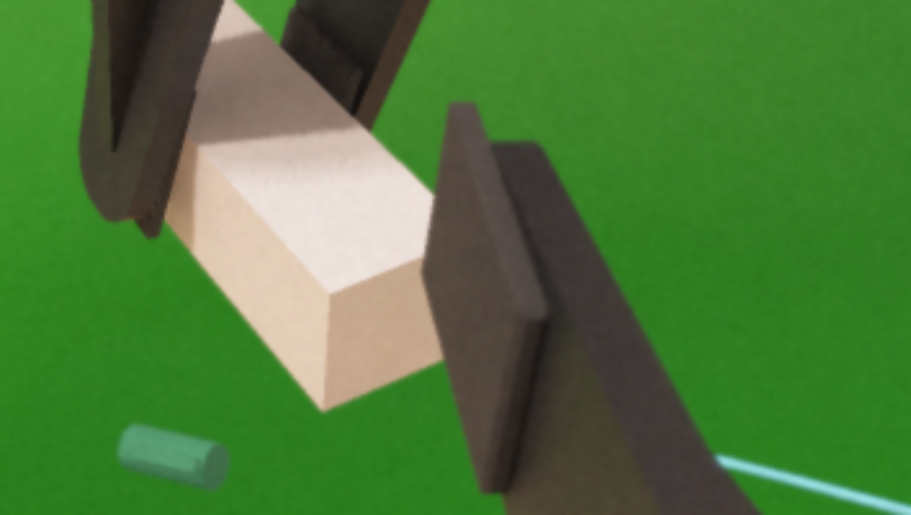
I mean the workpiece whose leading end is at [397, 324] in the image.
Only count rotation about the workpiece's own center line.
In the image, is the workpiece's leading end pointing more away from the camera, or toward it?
toward
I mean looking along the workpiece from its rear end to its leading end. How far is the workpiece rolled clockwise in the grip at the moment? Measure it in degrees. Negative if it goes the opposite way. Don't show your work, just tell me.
+13.4
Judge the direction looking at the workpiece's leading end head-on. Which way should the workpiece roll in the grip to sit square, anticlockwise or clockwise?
clockwise
